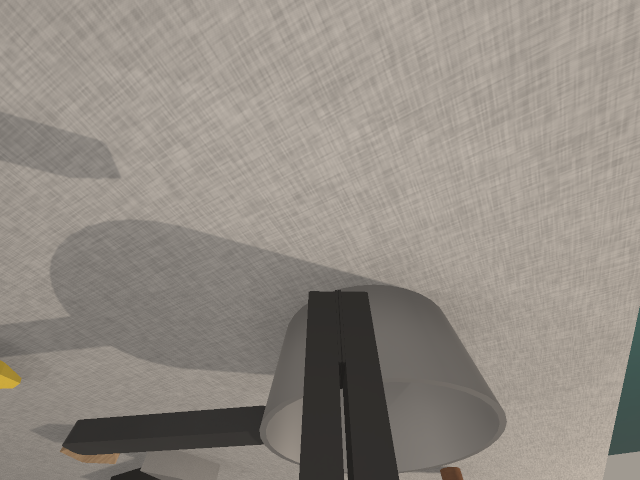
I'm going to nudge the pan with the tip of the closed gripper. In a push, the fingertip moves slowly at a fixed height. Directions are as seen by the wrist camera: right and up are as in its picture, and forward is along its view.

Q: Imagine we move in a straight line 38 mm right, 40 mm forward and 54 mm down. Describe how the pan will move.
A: It slides, and turns clockwise by about 20° (seen from above).

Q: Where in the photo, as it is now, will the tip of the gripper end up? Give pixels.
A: [405, 389]

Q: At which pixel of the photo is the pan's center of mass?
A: [356, 374]
